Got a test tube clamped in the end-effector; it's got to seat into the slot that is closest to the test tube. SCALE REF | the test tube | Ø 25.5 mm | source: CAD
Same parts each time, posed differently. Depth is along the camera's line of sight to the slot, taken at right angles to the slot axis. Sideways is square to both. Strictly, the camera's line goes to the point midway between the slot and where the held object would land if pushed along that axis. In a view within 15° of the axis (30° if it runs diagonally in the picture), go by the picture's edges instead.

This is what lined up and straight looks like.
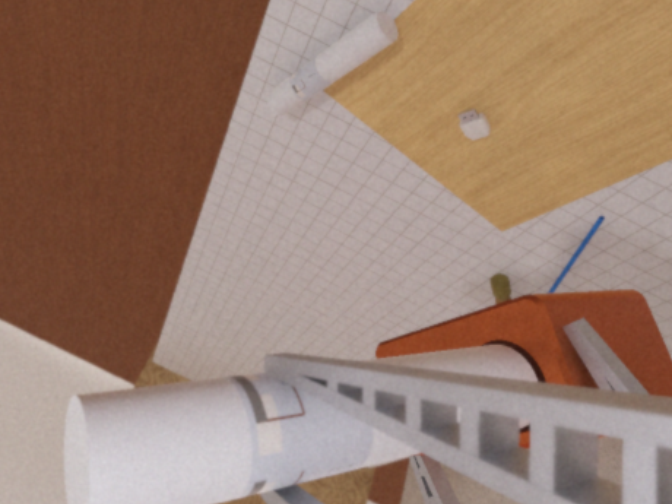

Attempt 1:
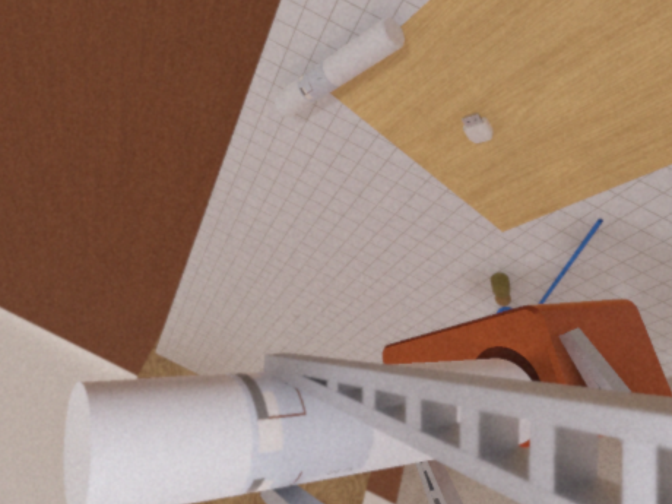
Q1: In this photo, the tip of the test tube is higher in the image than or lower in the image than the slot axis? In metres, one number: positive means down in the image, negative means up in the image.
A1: 0.0034
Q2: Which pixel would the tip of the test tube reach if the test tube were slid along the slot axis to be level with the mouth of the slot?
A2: [528, 395]

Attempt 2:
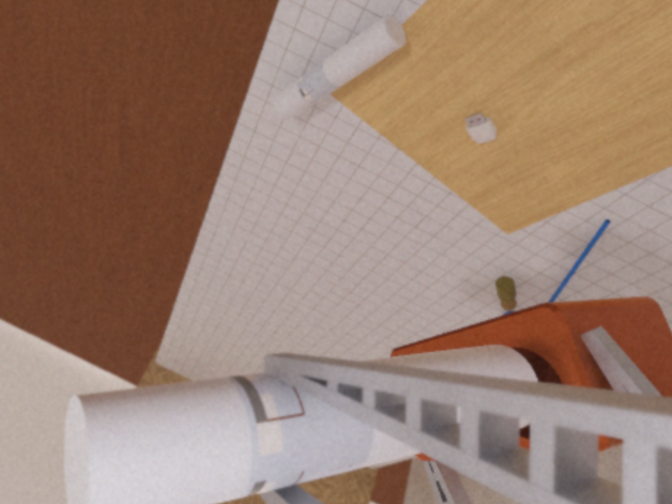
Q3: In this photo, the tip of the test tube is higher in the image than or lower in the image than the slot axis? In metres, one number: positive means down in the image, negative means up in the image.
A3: -0.0030
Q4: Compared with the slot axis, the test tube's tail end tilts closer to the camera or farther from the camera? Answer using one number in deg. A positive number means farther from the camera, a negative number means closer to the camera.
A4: 0.0
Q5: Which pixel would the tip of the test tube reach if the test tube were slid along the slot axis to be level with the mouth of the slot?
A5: [518, 383]

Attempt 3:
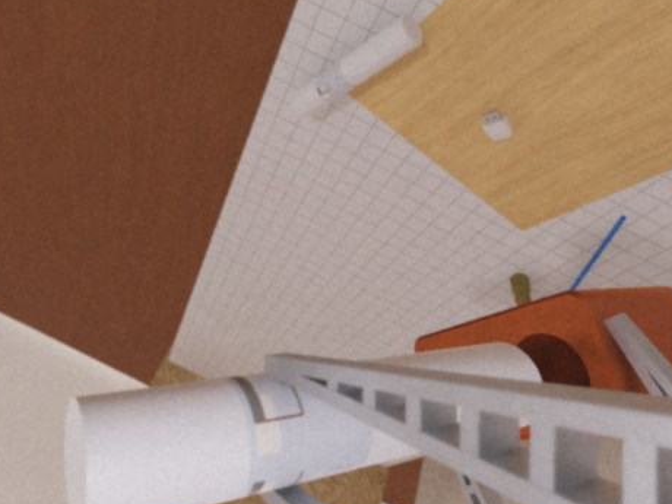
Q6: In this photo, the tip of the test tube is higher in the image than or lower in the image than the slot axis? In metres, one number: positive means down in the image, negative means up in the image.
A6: 0.0001
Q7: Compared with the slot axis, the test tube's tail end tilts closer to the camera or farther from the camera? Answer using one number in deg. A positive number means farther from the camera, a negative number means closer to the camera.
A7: 0.3
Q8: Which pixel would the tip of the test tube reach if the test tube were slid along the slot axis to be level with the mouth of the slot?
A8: [548, 376]

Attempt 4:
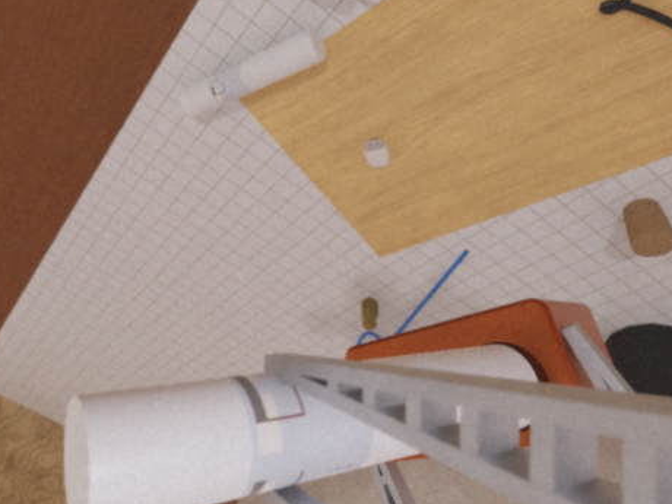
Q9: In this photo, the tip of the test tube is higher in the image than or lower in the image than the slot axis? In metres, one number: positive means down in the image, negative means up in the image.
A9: -0.0001
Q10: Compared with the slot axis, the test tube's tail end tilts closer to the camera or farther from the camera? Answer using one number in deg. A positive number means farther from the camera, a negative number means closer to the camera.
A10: 18.5
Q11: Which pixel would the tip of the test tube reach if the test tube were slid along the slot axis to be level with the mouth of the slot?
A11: [509, 384]

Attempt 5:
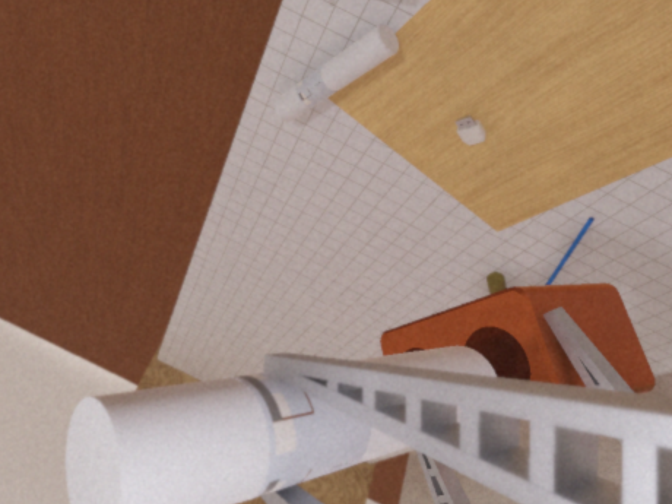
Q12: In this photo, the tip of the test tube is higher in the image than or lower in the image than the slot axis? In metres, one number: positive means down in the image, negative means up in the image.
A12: 0.0044
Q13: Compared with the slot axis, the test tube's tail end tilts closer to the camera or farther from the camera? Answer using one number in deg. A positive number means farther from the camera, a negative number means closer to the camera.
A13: -10.1
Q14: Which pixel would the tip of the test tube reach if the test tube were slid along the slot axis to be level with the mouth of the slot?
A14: [504, 377]

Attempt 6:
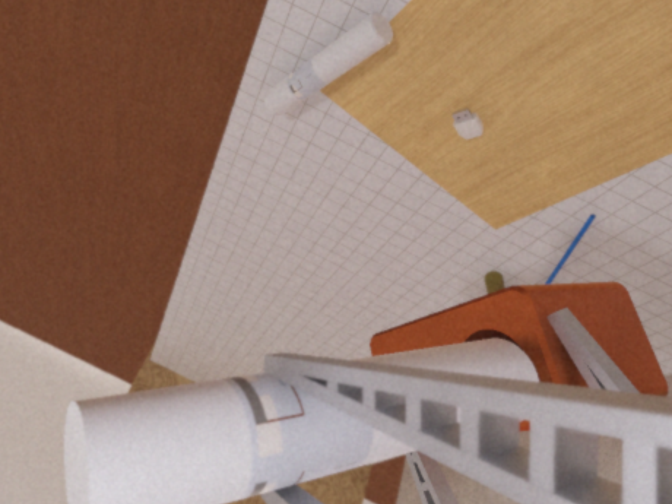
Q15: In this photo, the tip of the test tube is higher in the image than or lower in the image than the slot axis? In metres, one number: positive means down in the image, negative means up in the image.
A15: 0.0025
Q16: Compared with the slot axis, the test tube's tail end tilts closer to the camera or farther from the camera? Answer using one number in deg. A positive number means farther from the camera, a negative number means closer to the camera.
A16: 0.7
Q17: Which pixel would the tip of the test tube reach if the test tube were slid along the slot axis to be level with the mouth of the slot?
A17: [512, 377]

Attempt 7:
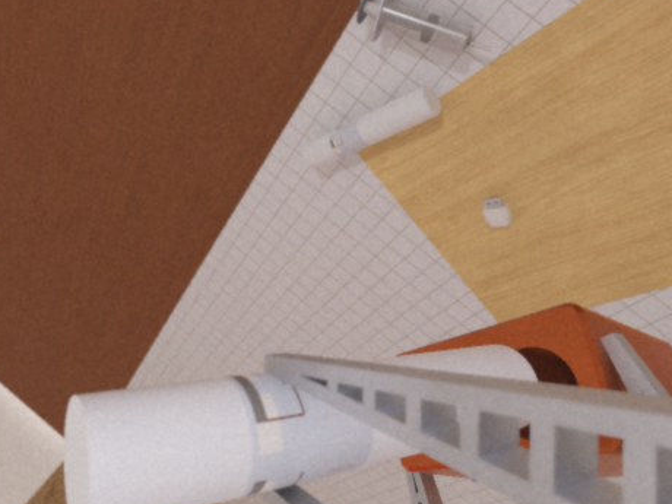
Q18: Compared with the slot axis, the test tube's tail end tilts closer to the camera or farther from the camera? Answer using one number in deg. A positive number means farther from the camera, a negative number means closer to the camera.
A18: 1.0
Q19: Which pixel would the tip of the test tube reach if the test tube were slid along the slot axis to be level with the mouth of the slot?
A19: [514, 388]
